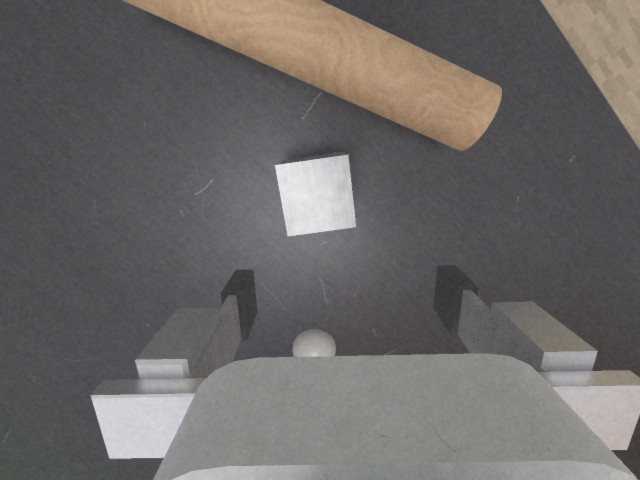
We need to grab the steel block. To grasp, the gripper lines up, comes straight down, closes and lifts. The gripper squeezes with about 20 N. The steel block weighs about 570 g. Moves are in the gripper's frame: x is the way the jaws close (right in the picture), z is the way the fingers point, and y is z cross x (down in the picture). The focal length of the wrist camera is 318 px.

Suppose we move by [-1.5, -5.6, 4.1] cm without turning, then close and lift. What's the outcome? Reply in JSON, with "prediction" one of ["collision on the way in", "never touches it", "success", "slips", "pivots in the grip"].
{"prediction": "never touches it"}

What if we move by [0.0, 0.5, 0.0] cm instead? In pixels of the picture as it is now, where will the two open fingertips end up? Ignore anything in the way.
[256, 302] and [433, 298]

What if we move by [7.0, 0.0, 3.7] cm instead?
[390, 259] and [535, 256]
